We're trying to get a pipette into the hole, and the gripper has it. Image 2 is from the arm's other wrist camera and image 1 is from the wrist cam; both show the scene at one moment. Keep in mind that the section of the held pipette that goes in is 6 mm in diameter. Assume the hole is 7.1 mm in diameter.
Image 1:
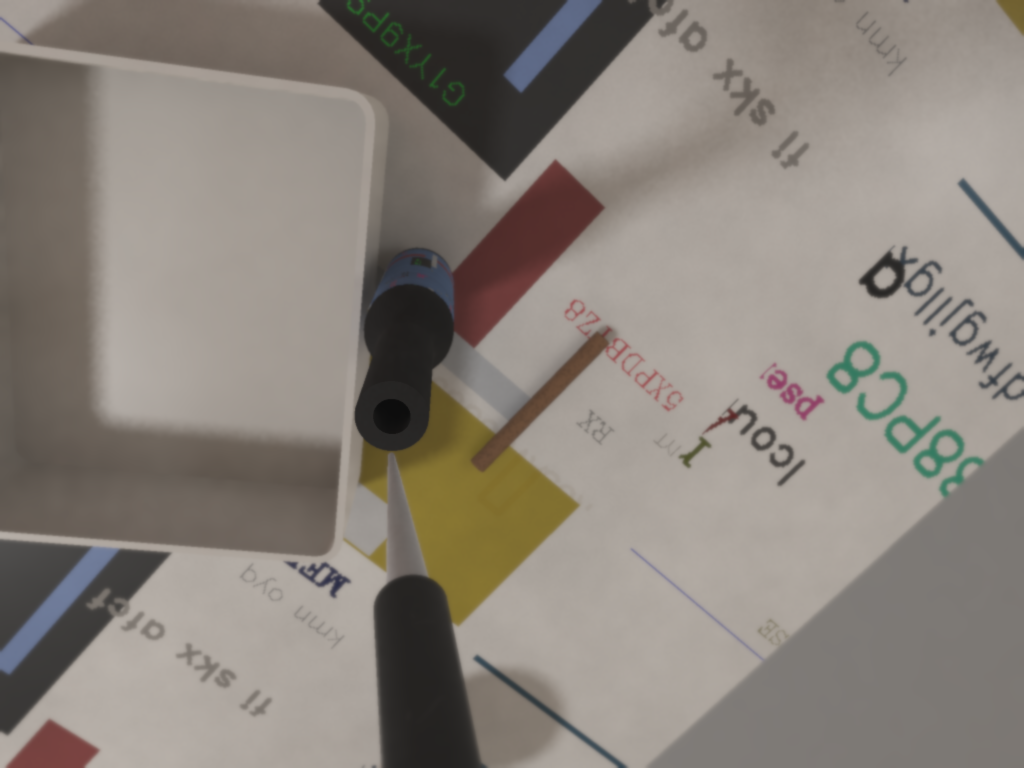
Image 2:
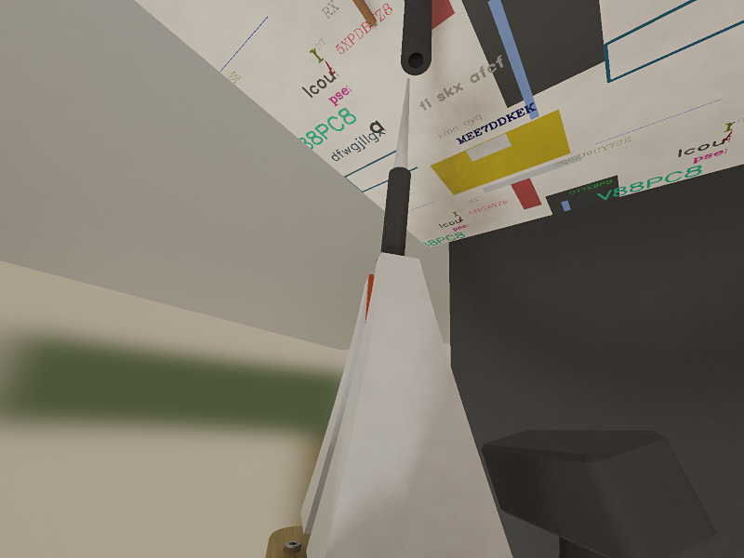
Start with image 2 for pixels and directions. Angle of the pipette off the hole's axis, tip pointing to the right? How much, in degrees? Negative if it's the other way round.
2

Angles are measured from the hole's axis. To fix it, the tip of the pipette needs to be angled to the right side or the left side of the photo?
It needs to be angled to the left side.

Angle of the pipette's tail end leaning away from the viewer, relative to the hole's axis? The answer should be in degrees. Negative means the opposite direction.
6

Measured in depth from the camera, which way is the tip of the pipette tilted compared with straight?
Toward the camera
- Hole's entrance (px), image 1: (391, 416)
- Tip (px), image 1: (391, 455)
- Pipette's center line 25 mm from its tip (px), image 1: (399, 519)
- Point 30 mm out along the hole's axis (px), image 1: (379, 480)
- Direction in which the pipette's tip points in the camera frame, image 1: [-0.18, -0.30, 0.94]
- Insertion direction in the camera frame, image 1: [-0.07, -0.30, 0.95]
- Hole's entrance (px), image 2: (415, 60)
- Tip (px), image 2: (408, 79)
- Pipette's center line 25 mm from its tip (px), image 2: (404, 125)
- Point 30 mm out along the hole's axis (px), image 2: (414, 107)
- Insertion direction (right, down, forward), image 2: [0.08, -0.92, 0.38]
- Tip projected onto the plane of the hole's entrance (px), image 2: (409, 60)
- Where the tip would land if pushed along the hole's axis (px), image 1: (395, 430)
